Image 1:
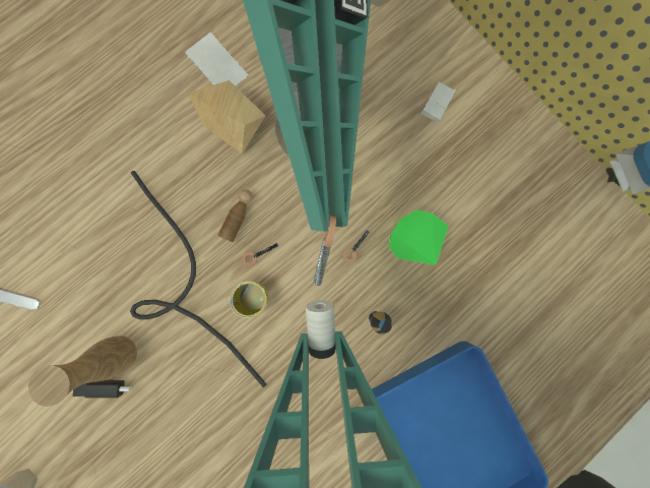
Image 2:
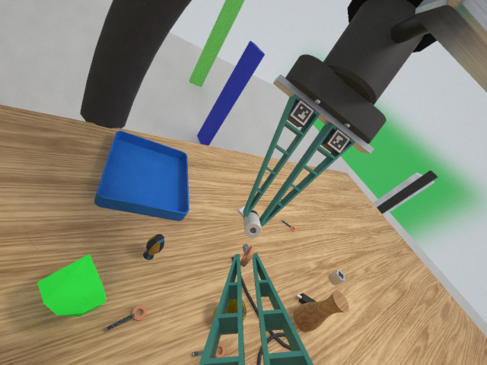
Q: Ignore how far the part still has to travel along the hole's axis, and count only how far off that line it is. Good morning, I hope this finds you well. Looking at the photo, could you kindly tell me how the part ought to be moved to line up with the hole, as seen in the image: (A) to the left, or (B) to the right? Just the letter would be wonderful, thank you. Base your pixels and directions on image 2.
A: B
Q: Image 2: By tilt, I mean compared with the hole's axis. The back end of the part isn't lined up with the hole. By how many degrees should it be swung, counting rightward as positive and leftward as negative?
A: -2°
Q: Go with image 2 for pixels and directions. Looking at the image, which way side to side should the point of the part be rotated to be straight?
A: Right
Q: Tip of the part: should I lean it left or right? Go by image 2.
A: Right.
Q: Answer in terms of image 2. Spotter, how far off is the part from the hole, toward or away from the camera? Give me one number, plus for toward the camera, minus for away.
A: -10.3 mm
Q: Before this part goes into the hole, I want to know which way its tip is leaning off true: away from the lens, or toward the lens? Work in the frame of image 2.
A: Away from the lens
